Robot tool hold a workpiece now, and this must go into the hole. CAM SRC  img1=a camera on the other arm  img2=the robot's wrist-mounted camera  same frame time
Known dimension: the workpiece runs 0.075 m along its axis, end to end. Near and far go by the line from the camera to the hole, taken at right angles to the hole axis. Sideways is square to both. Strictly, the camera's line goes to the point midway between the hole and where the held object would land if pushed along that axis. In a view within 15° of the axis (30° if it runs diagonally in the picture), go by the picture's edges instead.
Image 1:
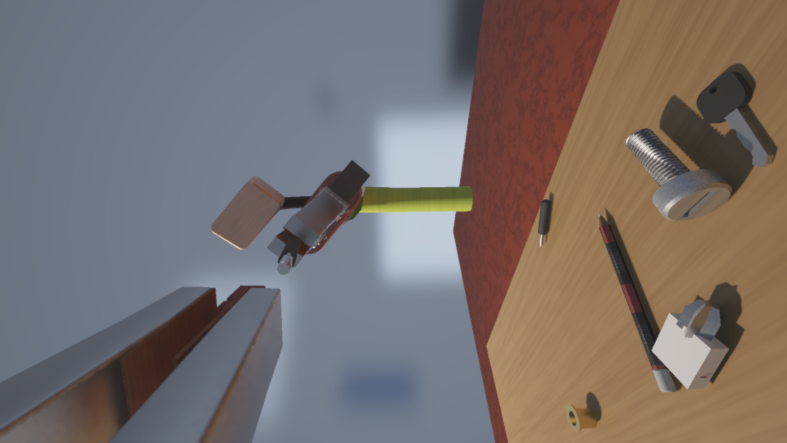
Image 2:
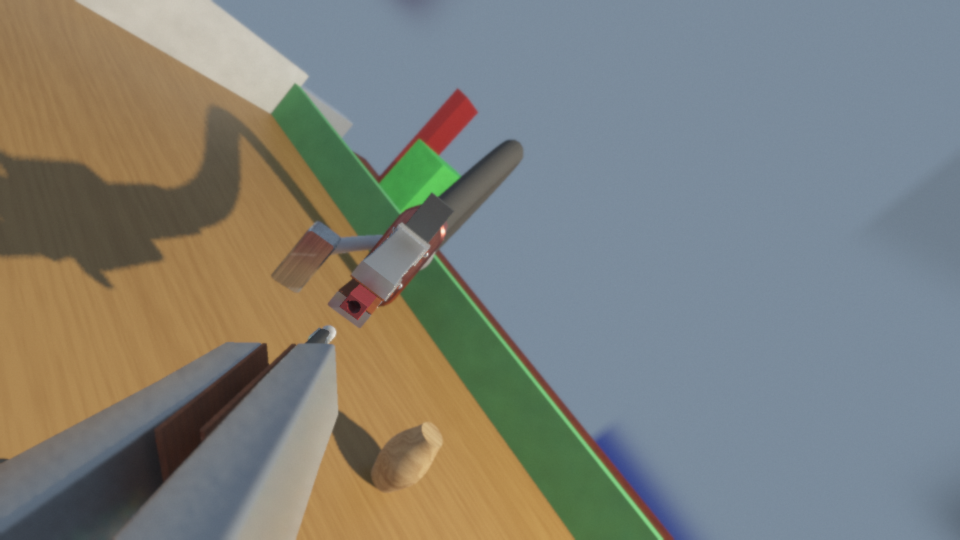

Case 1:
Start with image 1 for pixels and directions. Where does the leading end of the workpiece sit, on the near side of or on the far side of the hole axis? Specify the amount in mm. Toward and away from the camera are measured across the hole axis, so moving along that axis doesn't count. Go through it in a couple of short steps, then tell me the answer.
Image 1: tip at [283, 269], hole at [254, 298]
Image 2: tip at [328, 332], hole at [353, 306]
Let g be the gap along the axis, d the offset away from image 1's camera, and s the offset to the right in image 1
s ≈ 1.0 mm
In image 1 it looks 17.4 mm out along the axis: 0.54 g - 0.84 d + 0.01 s = 17.4
In image 2 it looks -0.5 mm across the axis (right is positive): 0.73 d + 0.69 s = -0.5
Solving: g = 29.7 mm, d = -1.6 mm
Answer: near side, 1.6 mm
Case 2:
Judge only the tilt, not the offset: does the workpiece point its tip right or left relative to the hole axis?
right
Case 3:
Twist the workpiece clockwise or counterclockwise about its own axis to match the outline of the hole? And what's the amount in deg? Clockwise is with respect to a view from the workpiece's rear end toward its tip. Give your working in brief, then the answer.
Across its tip, its midline runs from [277, 267] to [289, 270]
Matched to the hole, that would run from [276, 269] to [290, 268]
So it's rolled about 18° counterclockwise
Answer: clockwise, 18 degrees
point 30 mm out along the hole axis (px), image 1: [279, 269]
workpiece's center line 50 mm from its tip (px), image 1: [294, 241]
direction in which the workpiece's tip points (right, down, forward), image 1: [0.21, 0.20, -0.96]
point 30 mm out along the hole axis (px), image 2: [331, 330]
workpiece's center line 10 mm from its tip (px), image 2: [321, 339]
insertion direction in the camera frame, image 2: [-0.04, -0.21, 0.98]
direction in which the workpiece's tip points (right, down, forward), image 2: [-0.15, -0.09, 0.98]
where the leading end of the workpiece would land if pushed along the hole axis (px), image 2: [350, 308]
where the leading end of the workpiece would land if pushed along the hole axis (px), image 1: [259, 297]
